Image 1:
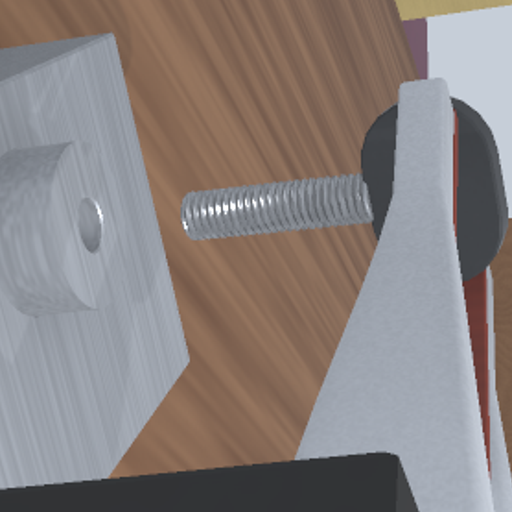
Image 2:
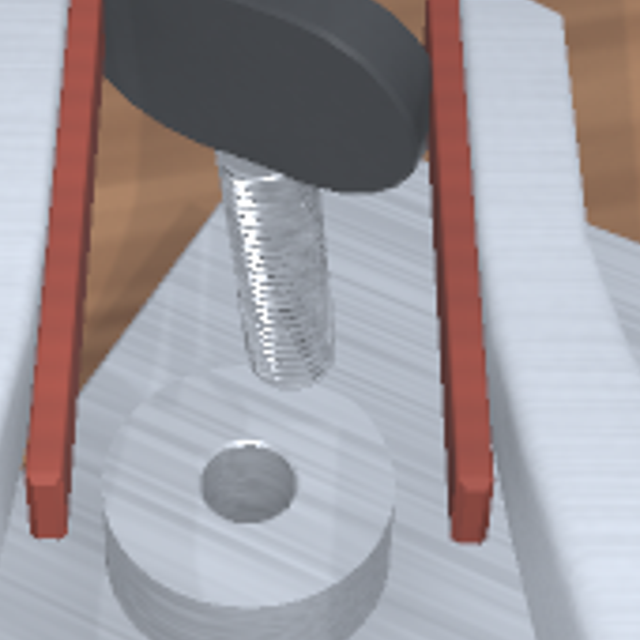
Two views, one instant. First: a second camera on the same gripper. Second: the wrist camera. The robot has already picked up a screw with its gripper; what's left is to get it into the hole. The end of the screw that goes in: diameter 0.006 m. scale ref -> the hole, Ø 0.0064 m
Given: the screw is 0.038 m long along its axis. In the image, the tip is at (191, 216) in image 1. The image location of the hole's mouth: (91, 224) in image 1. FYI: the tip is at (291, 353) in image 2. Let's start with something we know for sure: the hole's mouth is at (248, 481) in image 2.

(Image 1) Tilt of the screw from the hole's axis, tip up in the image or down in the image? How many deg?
Up, 1.0°
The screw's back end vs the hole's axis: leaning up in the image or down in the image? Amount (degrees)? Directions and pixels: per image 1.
Down, 1.0°
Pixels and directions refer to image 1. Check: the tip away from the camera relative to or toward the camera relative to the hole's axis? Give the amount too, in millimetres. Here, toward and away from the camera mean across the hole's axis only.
Away, 4 mm
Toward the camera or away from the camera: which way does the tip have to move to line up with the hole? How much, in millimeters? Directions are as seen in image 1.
Toward, 4 mm
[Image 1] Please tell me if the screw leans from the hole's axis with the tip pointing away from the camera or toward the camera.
Away
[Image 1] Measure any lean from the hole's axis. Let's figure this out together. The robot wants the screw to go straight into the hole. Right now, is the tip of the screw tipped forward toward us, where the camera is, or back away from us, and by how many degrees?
Back away from us, 8.1 degrees.
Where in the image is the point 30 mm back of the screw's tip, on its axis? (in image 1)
(431, 190)
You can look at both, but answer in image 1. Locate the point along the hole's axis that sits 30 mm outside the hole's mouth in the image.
(339, 193)
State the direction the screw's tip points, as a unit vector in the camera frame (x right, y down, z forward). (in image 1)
[-0.96, 0.10, 0.27]
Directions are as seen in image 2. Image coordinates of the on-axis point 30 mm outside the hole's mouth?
(249, 180)
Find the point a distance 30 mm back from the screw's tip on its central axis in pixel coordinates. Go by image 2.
(255, 65)
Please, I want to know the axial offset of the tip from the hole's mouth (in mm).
11 mm
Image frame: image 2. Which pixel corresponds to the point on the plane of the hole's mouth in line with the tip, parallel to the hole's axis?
(289, 454)
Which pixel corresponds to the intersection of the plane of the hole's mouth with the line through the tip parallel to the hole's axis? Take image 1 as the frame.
(104, 227)
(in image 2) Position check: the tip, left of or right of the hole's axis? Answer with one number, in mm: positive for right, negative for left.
3
